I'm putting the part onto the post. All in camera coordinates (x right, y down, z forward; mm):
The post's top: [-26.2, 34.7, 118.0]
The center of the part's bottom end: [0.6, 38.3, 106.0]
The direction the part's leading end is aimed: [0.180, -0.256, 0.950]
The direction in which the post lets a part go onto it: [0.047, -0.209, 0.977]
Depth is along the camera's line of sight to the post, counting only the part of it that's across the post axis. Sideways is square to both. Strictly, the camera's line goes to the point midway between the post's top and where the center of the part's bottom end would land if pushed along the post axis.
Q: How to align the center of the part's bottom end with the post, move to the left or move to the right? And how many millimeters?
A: left, 26.5 mm

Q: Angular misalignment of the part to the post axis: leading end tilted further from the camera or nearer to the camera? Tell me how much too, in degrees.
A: nearer, 5°

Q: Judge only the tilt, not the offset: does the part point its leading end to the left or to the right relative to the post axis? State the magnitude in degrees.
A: right, 6°
